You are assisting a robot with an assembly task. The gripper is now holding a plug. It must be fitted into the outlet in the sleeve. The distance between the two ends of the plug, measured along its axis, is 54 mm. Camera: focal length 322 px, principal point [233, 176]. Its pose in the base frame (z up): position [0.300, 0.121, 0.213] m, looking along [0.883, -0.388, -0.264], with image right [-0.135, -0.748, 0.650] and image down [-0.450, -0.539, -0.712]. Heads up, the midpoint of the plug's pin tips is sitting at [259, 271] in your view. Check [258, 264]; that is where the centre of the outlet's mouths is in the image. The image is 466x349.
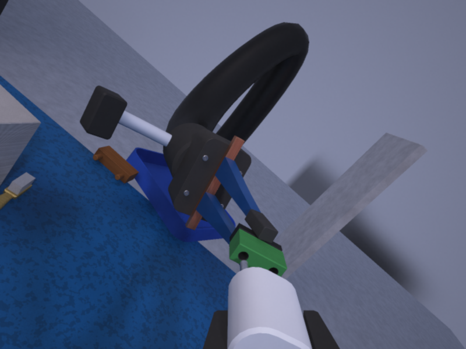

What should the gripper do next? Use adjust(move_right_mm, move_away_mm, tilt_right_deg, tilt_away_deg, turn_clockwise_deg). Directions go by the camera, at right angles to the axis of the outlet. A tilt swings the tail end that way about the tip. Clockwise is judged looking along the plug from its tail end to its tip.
adjust(-0.2, 0.2, 0, 0, 0)
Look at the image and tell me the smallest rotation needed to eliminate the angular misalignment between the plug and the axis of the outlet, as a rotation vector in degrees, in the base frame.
[0, 0, 0]
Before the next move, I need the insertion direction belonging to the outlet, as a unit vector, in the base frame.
[0.98, -0.20, -0.03]
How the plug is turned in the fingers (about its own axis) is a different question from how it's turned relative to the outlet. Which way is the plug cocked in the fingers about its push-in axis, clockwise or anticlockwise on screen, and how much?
clockwise, 31°
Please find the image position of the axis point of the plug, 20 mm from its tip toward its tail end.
[263, 297]
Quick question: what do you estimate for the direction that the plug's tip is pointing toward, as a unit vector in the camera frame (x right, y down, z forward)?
[0.00, -0.31, 0.95]
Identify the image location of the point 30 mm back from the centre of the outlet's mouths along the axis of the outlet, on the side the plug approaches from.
[263, 302]
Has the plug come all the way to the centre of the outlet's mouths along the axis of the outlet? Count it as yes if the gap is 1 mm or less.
no
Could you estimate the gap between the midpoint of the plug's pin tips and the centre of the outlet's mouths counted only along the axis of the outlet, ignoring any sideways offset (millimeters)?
7
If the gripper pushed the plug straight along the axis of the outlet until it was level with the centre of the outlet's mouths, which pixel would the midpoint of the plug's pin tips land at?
[258, 263]
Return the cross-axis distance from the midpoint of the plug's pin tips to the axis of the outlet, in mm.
0
